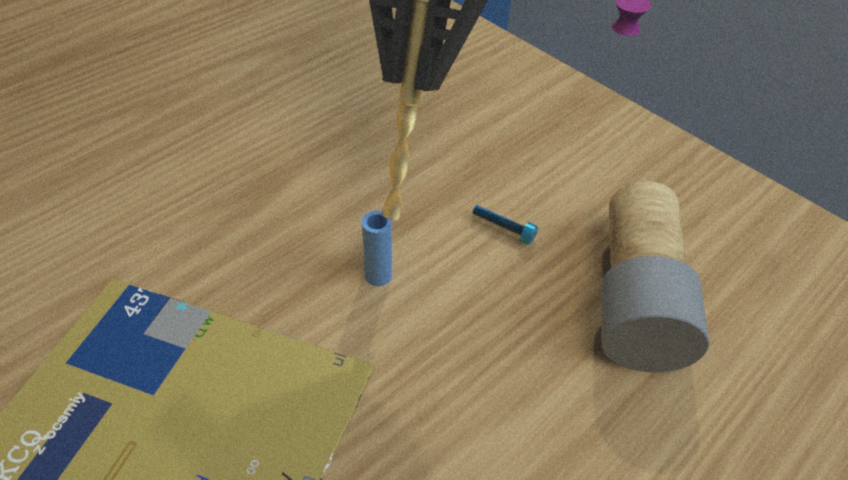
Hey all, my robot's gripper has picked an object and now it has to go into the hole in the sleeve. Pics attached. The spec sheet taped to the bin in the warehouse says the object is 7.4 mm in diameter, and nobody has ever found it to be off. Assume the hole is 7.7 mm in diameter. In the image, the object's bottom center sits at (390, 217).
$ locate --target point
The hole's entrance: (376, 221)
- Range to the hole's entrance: 26.5 cm
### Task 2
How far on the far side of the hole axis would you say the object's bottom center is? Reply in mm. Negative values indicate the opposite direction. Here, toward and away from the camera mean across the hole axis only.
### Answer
-1.1
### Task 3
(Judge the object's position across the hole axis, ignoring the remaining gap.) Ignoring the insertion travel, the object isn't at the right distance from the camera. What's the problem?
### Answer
It's too close to the camera.
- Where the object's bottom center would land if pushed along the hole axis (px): (390, 223)
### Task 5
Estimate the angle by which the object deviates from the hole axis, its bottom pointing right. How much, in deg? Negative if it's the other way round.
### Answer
-9.1
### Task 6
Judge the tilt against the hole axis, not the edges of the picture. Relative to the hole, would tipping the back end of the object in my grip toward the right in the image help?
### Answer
No
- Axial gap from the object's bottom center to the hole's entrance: 3.3 mm
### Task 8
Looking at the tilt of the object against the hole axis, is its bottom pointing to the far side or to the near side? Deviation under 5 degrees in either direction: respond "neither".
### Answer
Near side
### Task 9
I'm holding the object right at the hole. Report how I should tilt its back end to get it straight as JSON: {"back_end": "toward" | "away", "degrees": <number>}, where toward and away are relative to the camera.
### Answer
{"back_end": "toward", "degrees": 28.4}
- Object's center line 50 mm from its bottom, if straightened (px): (390, 113)
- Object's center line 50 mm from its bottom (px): (411, 86)
